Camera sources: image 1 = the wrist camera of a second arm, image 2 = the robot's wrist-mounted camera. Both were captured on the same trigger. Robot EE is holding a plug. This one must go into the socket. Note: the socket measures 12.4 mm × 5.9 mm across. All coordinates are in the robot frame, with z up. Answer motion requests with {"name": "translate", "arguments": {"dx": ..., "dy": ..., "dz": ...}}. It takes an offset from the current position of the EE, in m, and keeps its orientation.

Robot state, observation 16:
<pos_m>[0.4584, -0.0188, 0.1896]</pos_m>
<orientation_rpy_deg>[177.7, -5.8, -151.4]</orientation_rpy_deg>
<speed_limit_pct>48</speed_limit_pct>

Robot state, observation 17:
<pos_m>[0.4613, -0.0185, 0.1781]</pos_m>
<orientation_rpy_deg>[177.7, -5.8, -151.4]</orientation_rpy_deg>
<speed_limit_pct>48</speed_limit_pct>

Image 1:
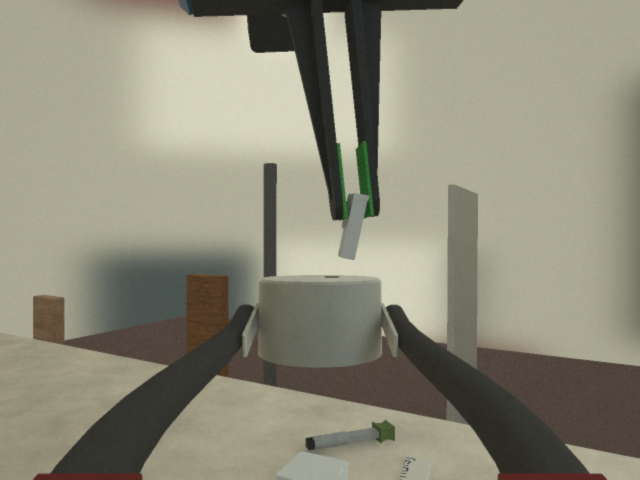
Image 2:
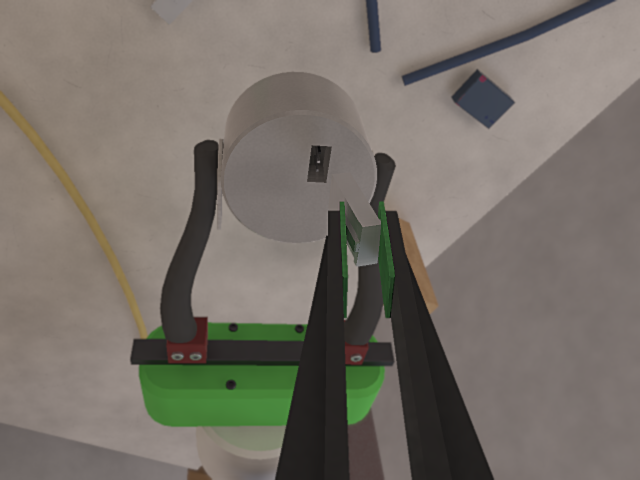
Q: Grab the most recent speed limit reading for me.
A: 48%
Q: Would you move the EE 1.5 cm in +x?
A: {"name": "translate", "arguments": {"dx": 0.0150, "dy": 0.0000, "dz": 0.0000}}
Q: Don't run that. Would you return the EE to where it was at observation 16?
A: {"name": "translate", "arguments": {"dx": -0.0029, "dy": -0.0003, "dz": 0.0115}}
